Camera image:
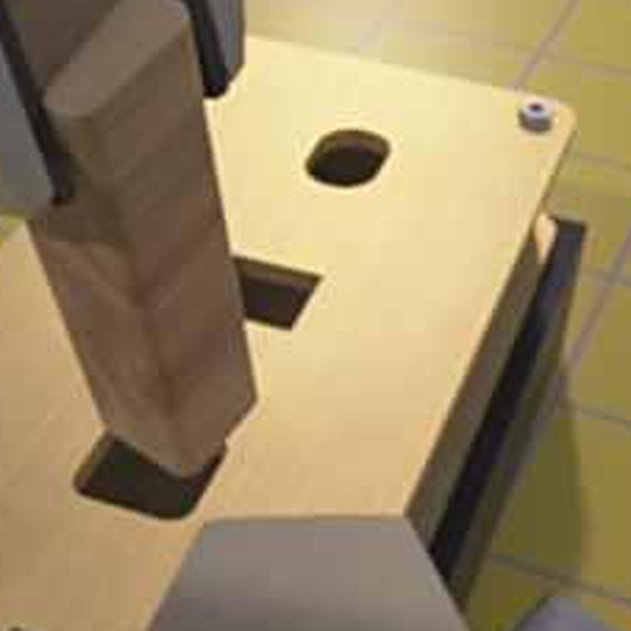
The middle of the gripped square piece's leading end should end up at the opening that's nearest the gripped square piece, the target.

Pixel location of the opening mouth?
[151, 465]
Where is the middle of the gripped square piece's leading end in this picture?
[180, 410]
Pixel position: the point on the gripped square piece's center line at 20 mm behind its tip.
[145, 287]
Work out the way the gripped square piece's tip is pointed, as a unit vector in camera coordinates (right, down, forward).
[0.06, 0.47, 0.88]
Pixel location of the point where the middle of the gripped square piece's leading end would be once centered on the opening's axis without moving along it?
[145, 381]
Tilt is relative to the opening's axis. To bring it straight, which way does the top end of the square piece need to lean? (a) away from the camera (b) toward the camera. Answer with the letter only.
a
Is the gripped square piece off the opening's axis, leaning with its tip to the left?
No
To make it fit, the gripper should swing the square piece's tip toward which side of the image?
Left
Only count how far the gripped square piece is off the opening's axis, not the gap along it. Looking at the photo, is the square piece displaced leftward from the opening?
No
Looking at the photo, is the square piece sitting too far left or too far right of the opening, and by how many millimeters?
Too far right, 3 mm
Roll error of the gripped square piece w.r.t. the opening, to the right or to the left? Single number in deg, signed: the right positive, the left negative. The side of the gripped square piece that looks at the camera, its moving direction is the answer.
-17
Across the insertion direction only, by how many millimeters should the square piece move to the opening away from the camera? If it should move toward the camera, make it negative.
+4 mm
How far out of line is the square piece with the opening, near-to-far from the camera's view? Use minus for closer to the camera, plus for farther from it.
-4 mm
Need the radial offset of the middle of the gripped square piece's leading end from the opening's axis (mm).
5
